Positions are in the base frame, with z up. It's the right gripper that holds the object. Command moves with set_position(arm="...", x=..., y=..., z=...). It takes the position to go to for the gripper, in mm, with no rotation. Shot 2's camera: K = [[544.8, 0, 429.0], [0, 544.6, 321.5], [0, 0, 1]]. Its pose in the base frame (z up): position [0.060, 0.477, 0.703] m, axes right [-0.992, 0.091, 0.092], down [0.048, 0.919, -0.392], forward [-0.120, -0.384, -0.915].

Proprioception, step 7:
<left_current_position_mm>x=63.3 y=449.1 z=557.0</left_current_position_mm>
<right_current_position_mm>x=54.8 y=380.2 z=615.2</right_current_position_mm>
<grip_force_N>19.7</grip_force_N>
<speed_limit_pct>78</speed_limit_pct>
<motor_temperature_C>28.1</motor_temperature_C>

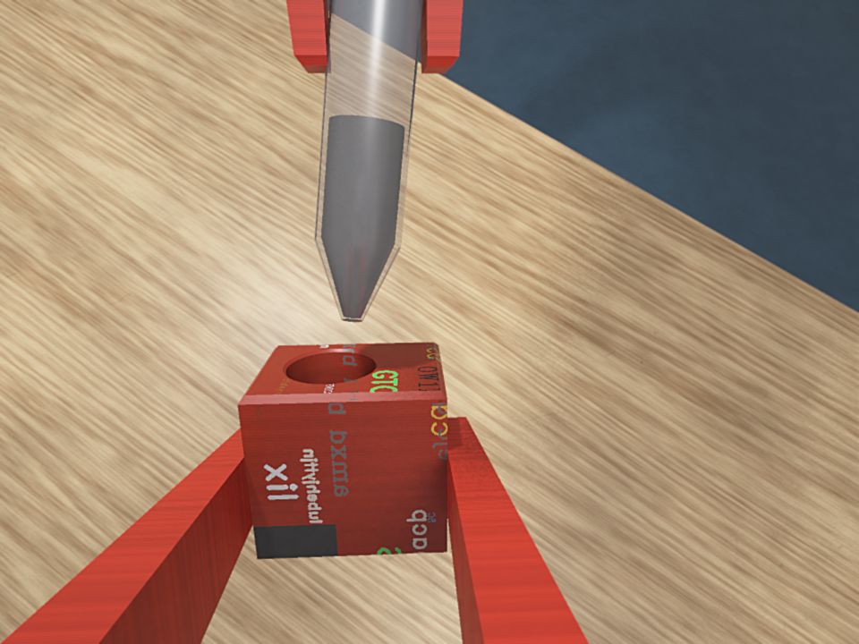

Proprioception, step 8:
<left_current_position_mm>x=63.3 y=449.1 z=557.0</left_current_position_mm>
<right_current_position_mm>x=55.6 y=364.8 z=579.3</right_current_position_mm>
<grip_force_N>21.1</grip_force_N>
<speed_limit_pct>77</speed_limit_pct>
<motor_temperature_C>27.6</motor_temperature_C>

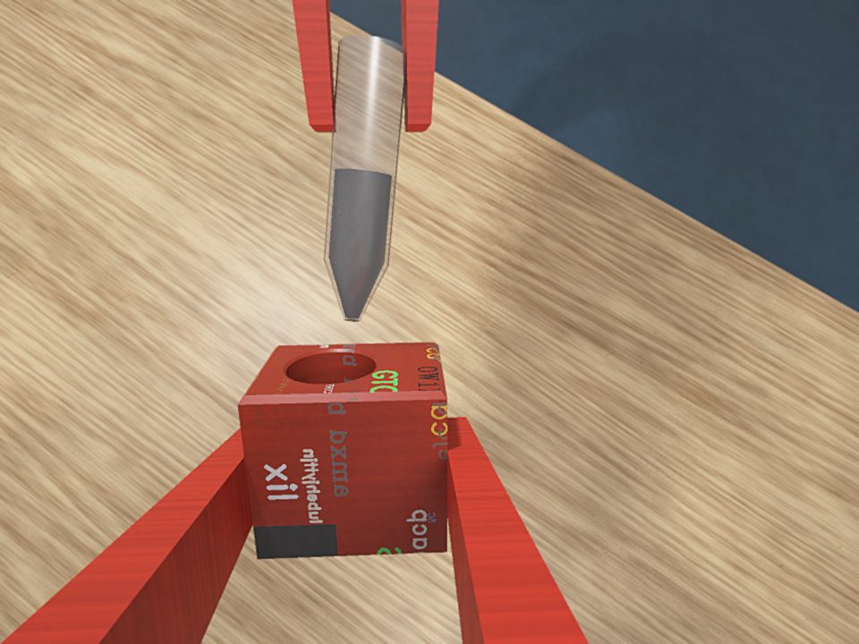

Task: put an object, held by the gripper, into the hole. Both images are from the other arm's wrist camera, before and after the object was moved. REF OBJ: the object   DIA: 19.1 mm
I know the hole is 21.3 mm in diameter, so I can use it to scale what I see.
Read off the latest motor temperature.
27.6 C
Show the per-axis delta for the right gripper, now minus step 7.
x=0.8 y=-15.4 z=-35.9
